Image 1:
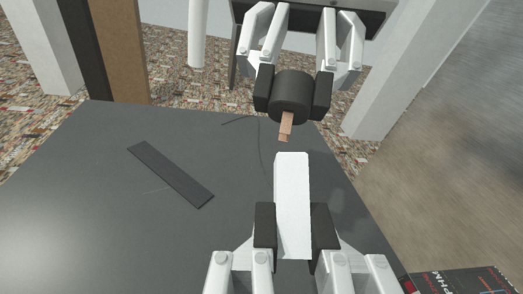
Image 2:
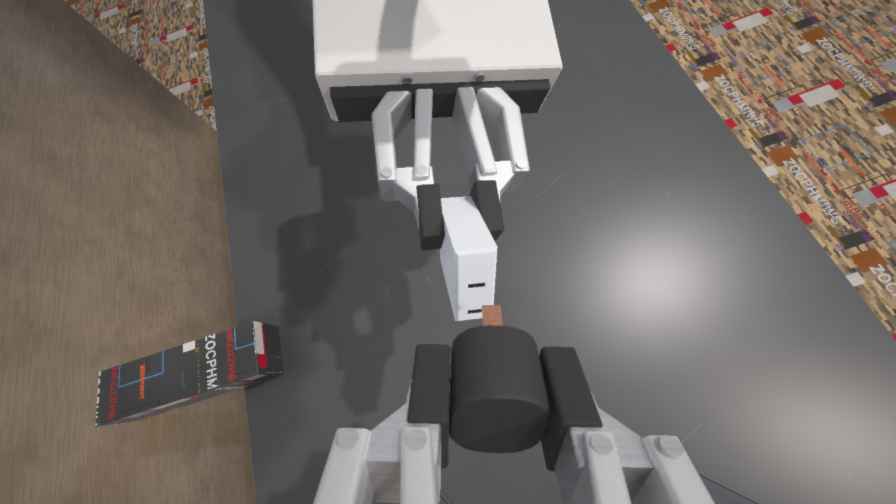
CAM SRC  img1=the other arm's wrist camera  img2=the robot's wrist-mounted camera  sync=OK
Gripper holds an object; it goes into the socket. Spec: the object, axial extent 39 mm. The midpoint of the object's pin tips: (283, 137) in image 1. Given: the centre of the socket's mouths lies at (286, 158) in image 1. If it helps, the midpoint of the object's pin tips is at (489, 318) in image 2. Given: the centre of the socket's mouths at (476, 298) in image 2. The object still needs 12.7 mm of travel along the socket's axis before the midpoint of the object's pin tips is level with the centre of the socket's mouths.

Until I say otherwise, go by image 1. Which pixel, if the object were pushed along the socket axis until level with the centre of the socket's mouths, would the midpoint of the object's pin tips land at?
(283, 158)
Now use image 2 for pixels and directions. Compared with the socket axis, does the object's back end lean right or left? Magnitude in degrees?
12° left
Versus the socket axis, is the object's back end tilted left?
yes
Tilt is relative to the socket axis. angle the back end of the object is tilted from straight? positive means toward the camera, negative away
-2°
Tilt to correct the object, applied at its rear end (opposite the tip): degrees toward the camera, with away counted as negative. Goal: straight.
2°
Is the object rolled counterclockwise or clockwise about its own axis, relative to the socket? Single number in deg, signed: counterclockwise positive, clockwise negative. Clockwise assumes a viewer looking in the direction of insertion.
-1
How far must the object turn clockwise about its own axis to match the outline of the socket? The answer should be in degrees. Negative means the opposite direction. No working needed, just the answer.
-1
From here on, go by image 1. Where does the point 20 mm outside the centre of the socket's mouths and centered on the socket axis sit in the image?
(286, 126)
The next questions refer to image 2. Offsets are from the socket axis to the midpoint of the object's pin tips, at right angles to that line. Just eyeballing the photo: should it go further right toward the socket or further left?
It should go further left.
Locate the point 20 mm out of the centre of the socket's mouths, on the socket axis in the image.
(489, 336)
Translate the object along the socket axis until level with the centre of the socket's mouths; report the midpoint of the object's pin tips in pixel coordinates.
(481, 296)
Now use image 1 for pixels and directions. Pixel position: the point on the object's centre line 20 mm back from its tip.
(288, 109)
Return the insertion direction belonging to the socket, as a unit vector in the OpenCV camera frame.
[-0.01, 0.98, -0.22]
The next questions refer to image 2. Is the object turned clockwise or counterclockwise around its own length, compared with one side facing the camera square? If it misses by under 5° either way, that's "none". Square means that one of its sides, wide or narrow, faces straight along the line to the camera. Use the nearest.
clockwise
